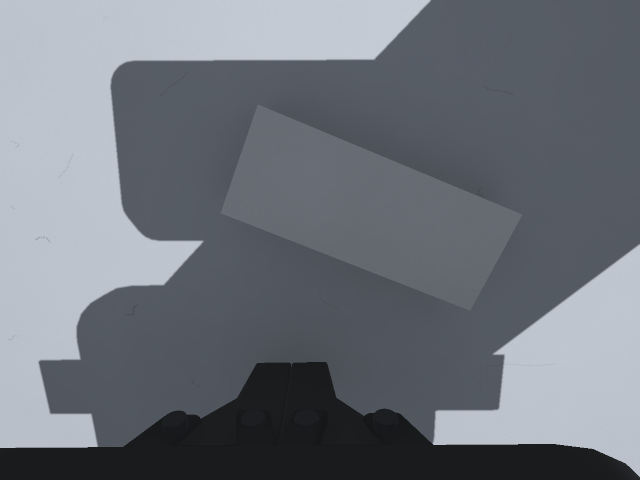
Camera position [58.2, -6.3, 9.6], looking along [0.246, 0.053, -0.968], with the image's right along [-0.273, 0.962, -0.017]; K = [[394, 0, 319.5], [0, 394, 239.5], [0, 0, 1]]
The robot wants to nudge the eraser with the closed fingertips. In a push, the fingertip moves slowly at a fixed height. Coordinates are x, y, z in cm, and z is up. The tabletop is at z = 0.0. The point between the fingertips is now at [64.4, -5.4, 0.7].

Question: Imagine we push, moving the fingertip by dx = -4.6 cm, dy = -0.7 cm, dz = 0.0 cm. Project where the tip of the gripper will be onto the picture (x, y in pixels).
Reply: [317, 205]

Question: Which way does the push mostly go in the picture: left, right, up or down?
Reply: up

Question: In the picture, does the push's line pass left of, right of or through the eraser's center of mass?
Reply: Left of it

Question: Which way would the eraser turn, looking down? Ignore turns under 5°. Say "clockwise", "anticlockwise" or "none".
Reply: clockwise
